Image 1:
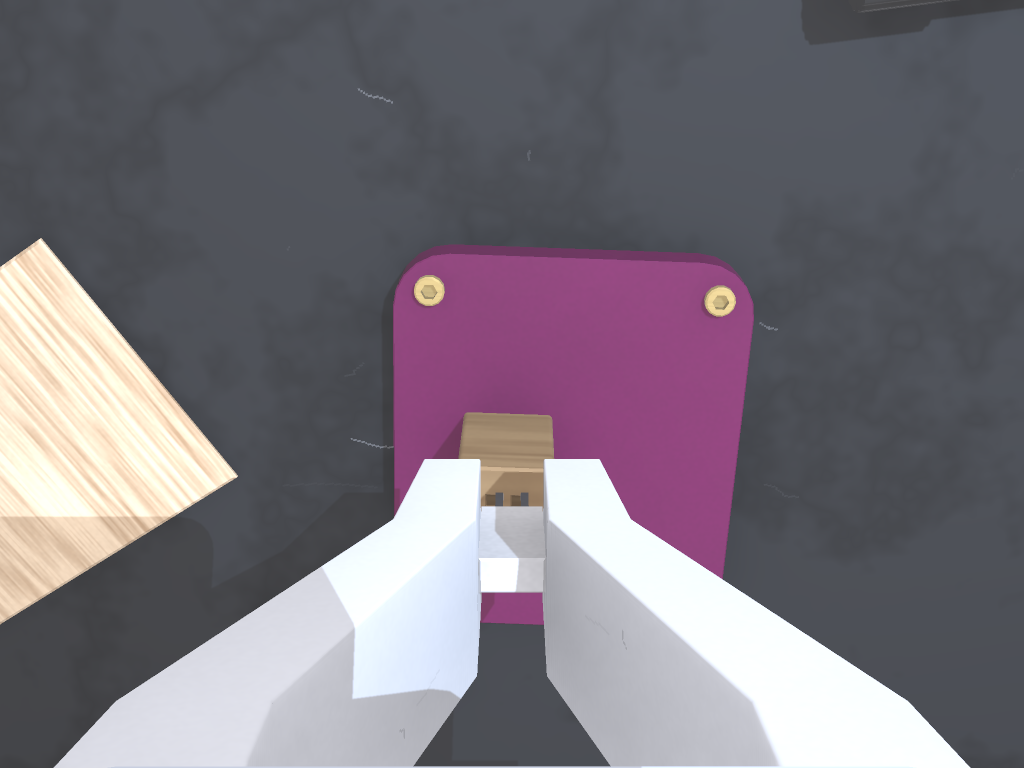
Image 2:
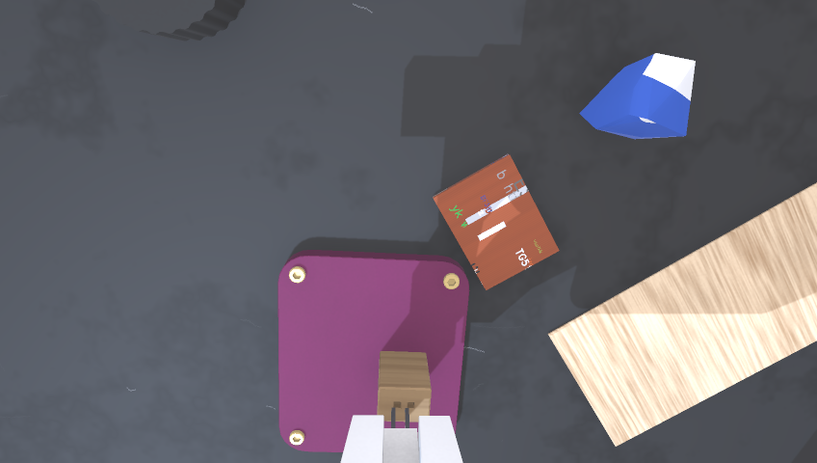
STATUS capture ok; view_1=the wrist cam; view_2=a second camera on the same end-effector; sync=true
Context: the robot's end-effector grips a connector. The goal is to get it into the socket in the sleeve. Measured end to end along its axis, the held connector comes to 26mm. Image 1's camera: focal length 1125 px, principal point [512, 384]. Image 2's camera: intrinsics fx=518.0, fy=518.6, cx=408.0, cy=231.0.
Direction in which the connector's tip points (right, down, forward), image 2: [-0.02, -0.36, 0.93]
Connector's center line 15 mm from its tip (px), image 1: [511, 539]
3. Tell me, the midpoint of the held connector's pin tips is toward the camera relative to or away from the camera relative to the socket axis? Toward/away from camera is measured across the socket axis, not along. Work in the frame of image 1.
Toward
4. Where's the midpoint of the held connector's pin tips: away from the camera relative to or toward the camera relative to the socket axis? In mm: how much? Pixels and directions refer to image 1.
Toward, 1.0 mm
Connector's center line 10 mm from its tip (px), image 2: [400, 437]
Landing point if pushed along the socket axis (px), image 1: [512, 495]
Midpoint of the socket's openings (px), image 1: [504, 501]
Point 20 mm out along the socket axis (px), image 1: [501, 577]
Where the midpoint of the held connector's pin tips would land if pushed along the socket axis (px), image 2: [400, 408]
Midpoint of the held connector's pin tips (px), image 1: [511, 496]
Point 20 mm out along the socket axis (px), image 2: [406, 458]
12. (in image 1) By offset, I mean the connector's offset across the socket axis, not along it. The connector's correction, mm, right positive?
-1.0 mm
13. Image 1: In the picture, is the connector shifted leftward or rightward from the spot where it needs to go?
It's shifted rightward.
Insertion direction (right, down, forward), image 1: [0.01, -0.37, 0.93]
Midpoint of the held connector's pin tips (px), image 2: [400, 409]
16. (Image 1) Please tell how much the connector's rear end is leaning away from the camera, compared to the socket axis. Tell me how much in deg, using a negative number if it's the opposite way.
-6.0
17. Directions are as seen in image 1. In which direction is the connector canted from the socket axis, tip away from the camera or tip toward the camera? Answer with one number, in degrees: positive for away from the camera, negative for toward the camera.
6.0
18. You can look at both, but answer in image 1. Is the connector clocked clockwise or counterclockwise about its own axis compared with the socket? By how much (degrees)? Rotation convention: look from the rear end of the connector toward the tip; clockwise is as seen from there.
Counterclockwise, 2.0 degrees
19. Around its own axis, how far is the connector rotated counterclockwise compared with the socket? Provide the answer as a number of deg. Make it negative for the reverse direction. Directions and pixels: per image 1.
2.0
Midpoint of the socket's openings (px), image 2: [404, 405]
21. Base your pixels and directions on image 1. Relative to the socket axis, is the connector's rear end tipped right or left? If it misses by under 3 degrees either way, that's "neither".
neither
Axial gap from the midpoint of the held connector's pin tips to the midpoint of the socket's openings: 0.2 mm
